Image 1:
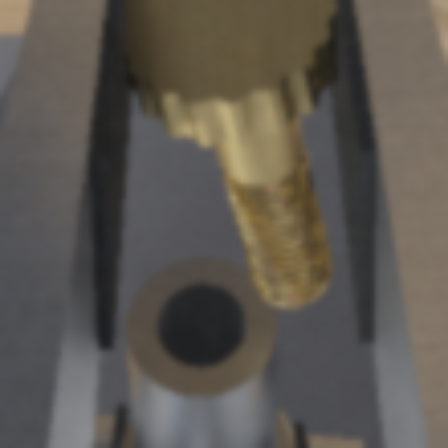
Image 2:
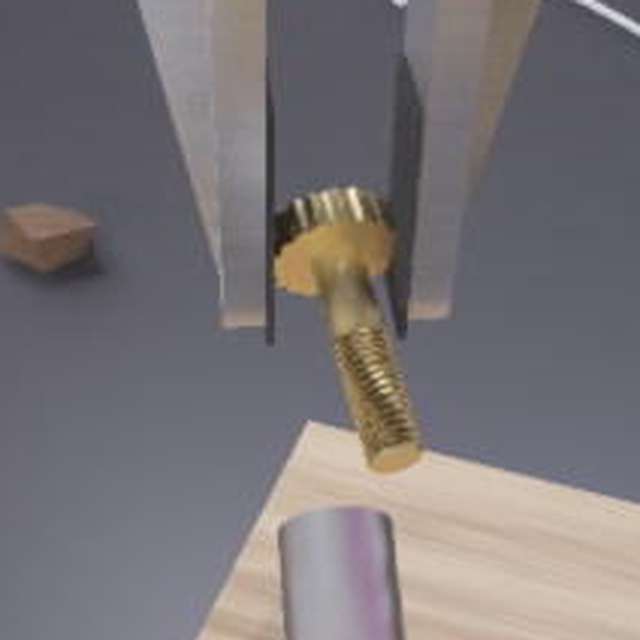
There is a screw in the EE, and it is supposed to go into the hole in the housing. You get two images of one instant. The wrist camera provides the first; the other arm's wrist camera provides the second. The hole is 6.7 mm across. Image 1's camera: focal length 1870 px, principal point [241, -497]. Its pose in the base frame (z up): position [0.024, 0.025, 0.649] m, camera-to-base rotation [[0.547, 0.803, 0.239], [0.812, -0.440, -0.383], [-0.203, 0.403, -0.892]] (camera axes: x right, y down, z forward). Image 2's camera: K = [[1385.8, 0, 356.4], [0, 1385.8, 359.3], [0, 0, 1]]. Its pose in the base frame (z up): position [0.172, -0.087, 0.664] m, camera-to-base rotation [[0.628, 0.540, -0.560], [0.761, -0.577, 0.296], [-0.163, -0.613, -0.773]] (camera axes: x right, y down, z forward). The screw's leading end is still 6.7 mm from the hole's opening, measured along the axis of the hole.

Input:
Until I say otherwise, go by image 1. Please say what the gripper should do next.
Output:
Tilt the screw's tail end 9.0° right, pivoting on its tip. Shift the screw 6.8 mm left. Then guide it straight in.
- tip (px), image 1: [293, 271]
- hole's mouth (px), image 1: [201, 324]
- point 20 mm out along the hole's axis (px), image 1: [195, 158]
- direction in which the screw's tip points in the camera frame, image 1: [0.17, 0.81, 0.56]
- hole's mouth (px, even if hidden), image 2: [335, 528]
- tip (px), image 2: [396, 461]
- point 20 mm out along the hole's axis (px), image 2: [318, 349]
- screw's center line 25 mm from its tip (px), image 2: [335, 256]
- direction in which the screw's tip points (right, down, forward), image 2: [0.25, 0.85, -0.46]
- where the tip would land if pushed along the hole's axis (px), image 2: [403, 523]
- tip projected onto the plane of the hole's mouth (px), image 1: [292, 324]

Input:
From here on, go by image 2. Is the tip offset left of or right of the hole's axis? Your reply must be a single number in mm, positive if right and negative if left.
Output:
6.7

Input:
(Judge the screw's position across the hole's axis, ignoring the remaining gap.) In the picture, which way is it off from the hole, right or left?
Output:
right

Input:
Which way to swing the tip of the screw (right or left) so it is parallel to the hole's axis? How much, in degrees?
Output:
left, 9.0°
